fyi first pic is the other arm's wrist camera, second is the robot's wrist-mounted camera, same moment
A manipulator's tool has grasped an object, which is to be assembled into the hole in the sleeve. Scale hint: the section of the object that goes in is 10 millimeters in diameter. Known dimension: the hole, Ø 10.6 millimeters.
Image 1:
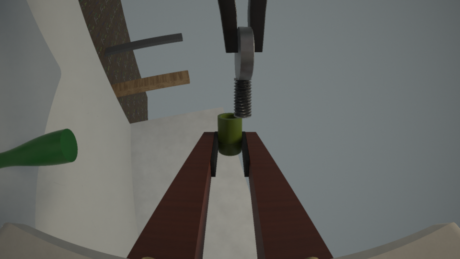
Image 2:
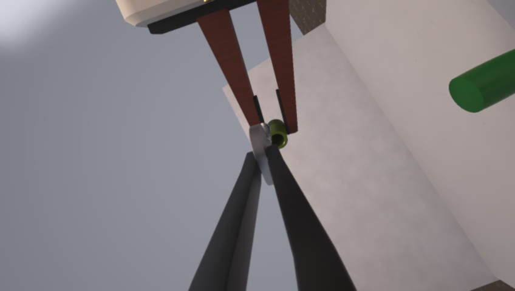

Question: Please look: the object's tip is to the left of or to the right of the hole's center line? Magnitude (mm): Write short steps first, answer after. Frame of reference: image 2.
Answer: Tip at [263, 128], hole at [277, 140]
Gap along the axis ≈ 4.0 mm
Pushed straight in, it lands at [263, 126]
Its miss has a component of 12.9 px to the left
Scale that way ≈ 1.36 px/mm
Offset = 12.9 / 1.36 = 9.5 mm
Final answer: Left, 9.5 mm
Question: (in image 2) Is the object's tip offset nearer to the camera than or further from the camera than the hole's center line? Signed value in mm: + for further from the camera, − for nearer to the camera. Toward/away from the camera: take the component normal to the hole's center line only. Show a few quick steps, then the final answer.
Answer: Image 2: tip at [263, 128], hole at [277, 140]
Image 1: tip at [242, 116], hole at [229, 116]
Let g be the gap along the axis, d the offset away from image 2's camera, and s the offset to the right in image 2
s ≈ -9.5 mm
In image 2 it looks -9.6 mm out along the axis: 0.47 g + 0.88 d + 0.05 s = -9.6
In image 1 it looks -0.1 mm out along the axis: 0.96 g + 0.27 d + 0.05 s = -0.1
Solving: g = 3.9 mm, d = -12.4 mm
Final answer: -12.4
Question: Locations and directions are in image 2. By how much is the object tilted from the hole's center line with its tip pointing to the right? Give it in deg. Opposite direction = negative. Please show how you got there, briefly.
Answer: Tip at [263, 128]
30 mm back along its center line: [264, 151]
If it were straight, that would be at [263, 149]
The difference has a component of 0.6 px to the right
At about 1.66 px/mm, that's 0.6 / 1.66 = 0.4 mm
Its back end leans asin(0.4 / 30) = 1° that way, so its tip points to the left
Final answer: -1
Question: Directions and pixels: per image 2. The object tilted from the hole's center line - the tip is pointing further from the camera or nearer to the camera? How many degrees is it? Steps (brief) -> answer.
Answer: Tip at [263, 128]
30 mm back along its center line: [264, 151]
If it were straight, that would be at [263, 149]
The difference has a component of 2.4 px further from the camera
At about 1.43 px/mm, that's 2.4 / 1.43 = 1.7 mm
Its back end leans asin(1.7 / 30) = 3° that way, so its tip points nearer to the camera
Final answer: Nearer, 3°
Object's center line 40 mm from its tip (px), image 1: [242, 42]
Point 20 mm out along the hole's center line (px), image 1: [229, 83]
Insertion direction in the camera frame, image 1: [0.00, 0.94, 0.34]
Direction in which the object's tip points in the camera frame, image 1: [0.00, 0.96, 0.29]
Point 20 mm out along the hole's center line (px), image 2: [279, 154]
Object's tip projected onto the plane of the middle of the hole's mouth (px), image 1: [242, 123]
